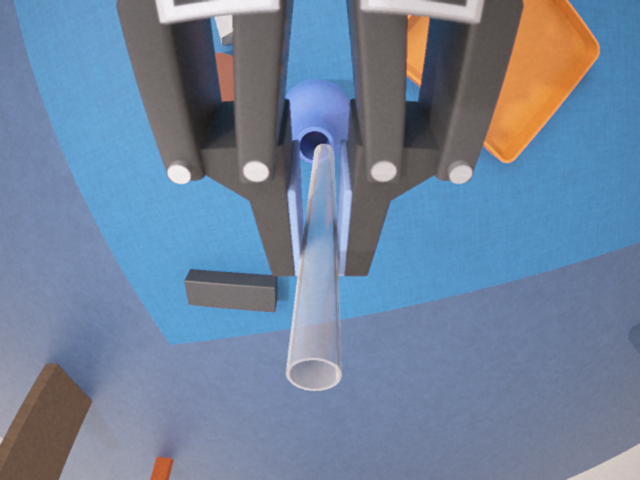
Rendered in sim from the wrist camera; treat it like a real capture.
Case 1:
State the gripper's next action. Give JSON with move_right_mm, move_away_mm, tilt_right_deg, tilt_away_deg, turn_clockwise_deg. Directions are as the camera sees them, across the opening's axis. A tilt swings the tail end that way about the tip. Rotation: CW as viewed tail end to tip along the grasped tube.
{"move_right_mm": -4.8, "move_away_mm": -0.9, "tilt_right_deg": 1, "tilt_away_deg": 0, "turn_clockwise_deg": 0}
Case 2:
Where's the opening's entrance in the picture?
(314, 145)
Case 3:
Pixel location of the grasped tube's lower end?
(324, 153)
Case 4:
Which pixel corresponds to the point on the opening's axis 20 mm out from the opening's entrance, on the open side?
(314, 157)
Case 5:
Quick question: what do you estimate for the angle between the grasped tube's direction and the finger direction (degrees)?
70°
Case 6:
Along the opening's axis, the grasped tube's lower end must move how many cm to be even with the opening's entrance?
1.05 cm
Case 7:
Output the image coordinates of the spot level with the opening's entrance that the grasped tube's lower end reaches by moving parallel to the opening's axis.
(323, 147)
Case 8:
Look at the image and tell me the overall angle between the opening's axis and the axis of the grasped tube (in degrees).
1°
